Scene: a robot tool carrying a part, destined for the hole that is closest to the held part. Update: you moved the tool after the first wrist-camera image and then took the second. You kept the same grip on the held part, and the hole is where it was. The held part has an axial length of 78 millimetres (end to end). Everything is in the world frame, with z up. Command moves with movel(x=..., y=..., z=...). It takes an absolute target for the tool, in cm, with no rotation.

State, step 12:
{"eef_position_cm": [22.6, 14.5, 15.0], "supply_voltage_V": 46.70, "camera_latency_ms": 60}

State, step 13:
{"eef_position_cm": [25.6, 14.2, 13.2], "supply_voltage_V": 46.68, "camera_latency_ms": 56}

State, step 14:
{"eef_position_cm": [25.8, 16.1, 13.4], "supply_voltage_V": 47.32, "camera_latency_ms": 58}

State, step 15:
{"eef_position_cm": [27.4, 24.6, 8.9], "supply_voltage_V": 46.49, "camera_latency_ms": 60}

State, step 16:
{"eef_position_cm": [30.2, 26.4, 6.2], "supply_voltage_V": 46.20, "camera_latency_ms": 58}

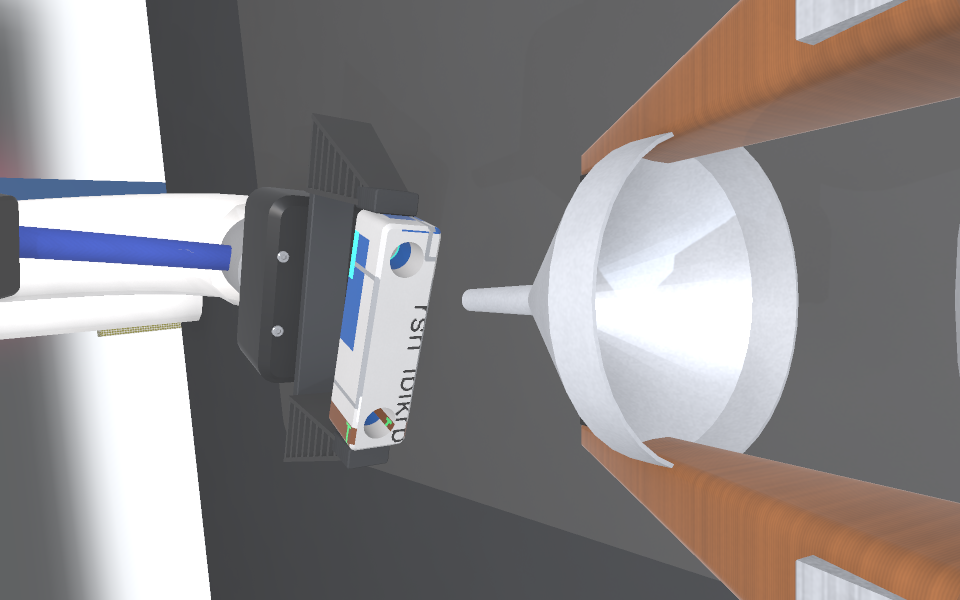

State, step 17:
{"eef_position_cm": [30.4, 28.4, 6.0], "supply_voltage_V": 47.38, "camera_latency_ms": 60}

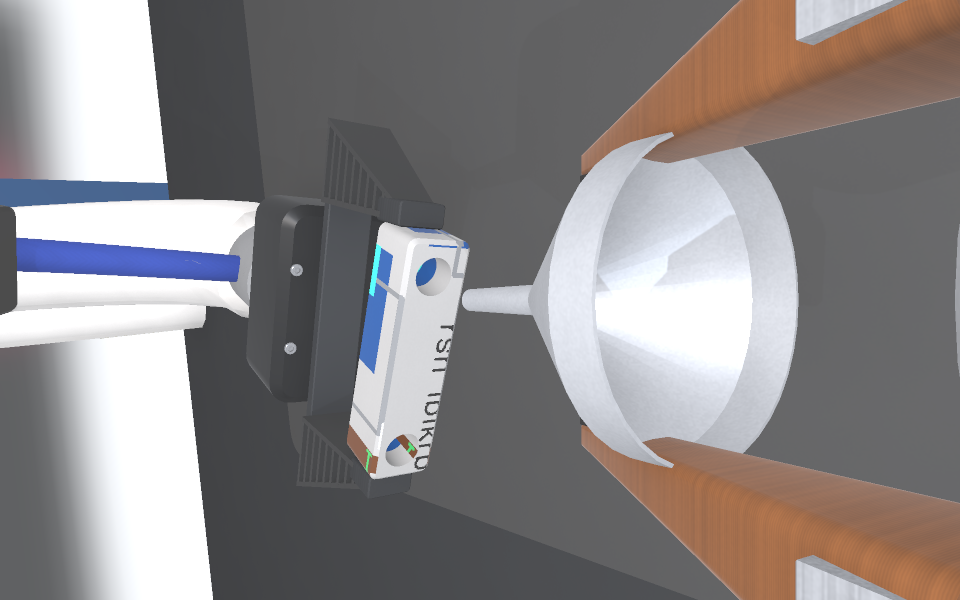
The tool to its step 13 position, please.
movel(x=25.6, y=14.2, z=13.2)
